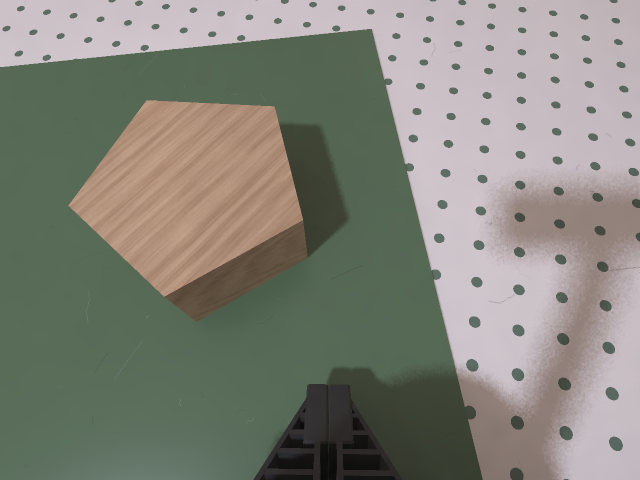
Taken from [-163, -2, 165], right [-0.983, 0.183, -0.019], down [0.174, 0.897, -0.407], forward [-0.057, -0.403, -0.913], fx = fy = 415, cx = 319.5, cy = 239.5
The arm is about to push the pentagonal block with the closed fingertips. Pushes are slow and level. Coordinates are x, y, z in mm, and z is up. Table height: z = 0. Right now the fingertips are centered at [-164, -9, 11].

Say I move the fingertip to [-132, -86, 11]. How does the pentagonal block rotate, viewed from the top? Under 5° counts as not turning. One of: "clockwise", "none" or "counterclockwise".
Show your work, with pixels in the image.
The push goes from [328, 402] to [218, 221].
In the image, it goes mostly up.
The center of mass is at [205, 203]. Projected to the push's height, it's at [209, 211].
The push's line passes through the center of mass.
Pushing up, through the center of mass, slides it with almost no turn.
Answer: none

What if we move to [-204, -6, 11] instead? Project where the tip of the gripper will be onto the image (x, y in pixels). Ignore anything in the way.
[443, 386]
